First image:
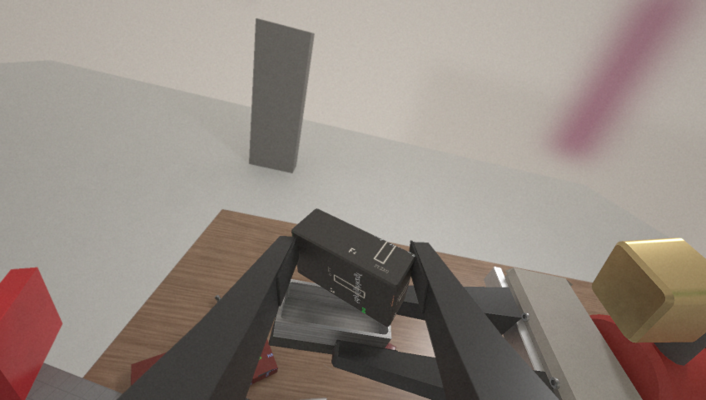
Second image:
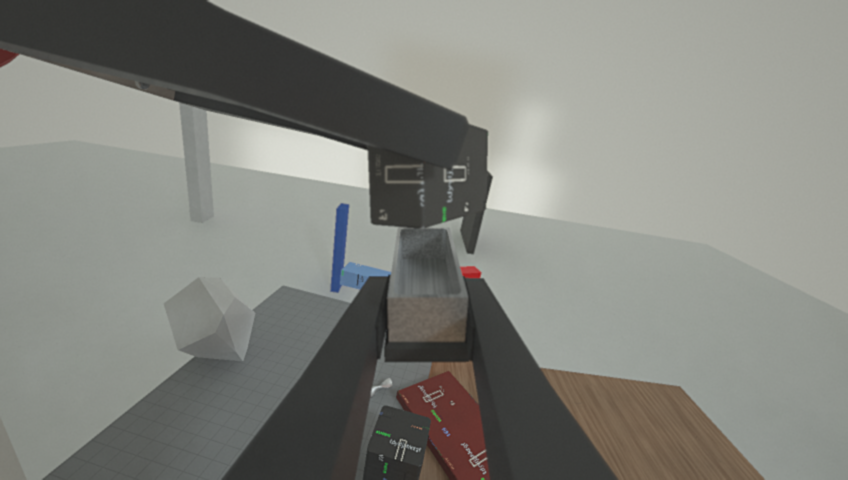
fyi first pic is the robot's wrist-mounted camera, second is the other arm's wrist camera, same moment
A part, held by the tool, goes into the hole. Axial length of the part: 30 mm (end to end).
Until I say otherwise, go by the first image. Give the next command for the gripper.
Tilt the part's rear end 11 deg right and 5 deg to the far side, pivoting on its leading end. Turn it 31 deg counterclockwise, as seen from its rear end. Shift the part 1.6 mm left and 4.2 mm to the near side. Then push it straight in.
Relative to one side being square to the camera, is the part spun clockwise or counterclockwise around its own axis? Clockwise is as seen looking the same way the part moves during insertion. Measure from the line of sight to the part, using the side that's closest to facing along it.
Clockwise
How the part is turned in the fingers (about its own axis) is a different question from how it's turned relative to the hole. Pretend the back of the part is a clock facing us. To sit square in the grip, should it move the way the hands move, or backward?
It should move backward, 31°.
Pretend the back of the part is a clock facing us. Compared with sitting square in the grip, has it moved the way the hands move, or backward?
It has moved the way the hands move, 31°.
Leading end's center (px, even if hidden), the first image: x=349, y=284
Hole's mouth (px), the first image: x=336, y=307
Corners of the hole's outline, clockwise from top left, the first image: x=288, y=281, x=386, y=298, x=388, y=335, x=279, y=318
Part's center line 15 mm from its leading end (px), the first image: x=350, y=264
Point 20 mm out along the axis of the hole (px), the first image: x=345, y=284
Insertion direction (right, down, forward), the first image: [-0.24, 0.76, 0.61]
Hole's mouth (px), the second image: x=425, y=254
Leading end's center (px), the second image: x=437, y=216
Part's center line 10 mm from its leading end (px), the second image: x=436, y=186
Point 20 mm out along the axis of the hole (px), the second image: x=426, y=201
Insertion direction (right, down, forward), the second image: [-0.01, 0.92, 0.40]
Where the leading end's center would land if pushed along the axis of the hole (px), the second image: x=435, y=258
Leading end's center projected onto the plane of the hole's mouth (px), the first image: x=342, y=301
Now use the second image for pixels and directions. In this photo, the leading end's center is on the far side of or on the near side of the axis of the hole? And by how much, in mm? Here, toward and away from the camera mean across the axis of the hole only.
Near side, 2.5 mm
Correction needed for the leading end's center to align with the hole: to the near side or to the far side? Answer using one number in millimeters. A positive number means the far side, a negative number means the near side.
2.5
